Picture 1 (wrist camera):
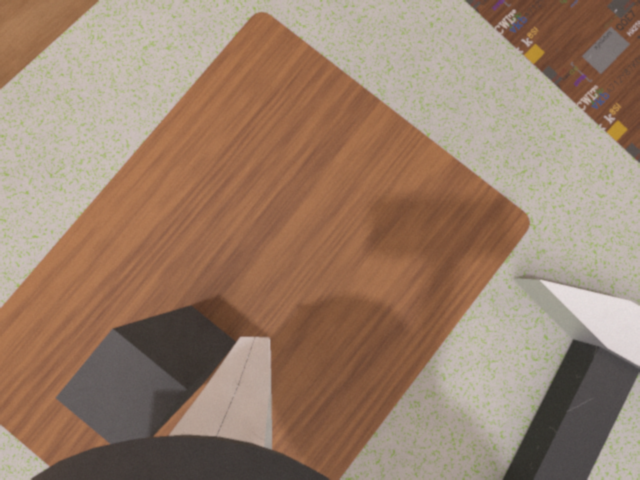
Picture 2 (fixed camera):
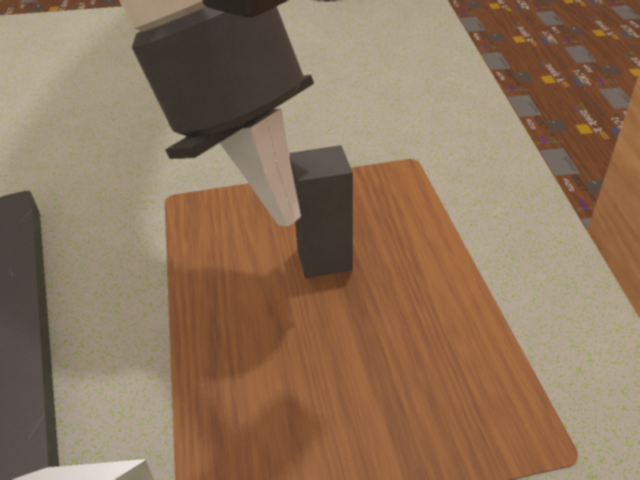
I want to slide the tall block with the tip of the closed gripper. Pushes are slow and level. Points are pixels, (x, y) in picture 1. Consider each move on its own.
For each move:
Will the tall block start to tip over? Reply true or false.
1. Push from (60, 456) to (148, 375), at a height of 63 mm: true
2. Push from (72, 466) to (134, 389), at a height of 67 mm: true
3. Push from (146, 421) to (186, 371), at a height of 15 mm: false
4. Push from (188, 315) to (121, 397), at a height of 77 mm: true
